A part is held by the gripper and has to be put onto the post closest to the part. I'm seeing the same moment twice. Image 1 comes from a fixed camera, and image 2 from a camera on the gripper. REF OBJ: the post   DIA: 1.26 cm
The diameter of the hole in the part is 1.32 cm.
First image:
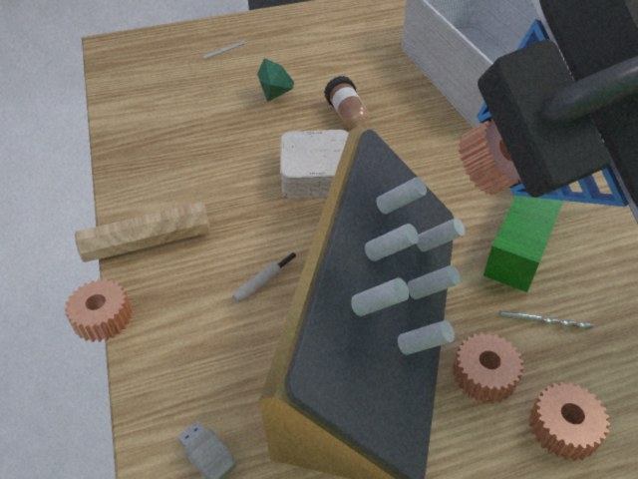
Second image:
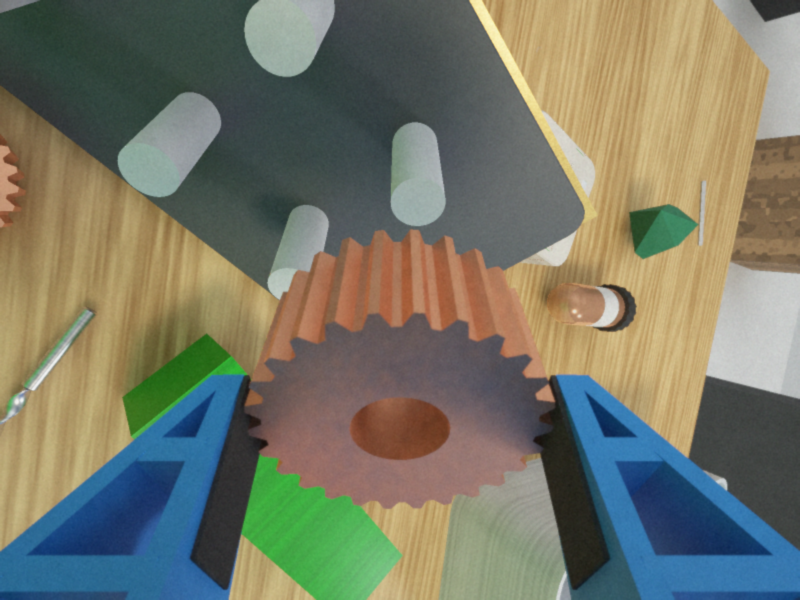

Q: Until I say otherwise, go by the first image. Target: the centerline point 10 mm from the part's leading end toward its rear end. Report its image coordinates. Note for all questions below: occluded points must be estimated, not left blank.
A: [494, 156]

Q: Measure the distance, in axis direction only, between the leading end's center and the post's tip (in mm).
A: 41.3

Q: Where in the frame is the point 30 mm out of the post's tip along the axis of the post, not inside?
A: [460, 165]

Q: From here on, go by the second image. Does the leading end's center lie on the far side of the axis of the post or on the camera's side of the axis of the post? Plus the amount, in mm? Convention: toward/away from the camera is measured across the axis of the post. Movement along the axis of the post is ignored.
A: 0.5 mm to the far side

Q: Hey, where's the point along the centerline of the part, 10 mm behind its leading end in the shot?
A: [399, 384]

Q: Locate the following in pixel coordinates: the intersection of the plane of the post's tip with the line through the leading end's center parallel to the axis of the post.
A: [399, 205]

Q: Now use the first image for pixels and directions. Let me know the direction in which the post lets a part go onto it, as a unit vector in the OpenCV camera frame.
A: [-0.69, 0.35, 0.63]

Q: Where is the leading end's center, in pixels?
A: [480, 163]

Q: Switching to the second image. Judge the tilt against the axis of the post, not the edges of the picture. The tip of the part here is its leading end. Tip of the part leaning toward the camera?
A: No

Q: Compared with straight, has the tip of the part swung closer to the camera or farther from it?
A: farther

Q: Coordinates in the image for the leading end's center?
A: [399, 338]

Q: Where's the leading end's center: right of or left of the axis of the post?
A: left

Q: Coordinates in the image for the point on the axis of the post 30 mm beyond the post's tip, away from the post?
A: [423, 289]

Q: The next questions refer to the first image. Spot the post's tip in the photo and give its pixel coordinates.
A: [420, 186]

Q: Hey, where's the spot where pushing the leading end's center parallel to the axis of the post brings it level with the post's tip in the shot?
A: [423, 191]

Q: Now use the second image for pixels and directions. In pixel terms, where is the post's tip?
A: [418, 202]

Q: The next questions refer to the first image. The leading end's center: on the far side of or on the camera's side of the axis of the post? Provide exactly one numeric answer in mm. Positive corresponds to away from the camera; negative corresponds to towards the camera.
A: 0.3
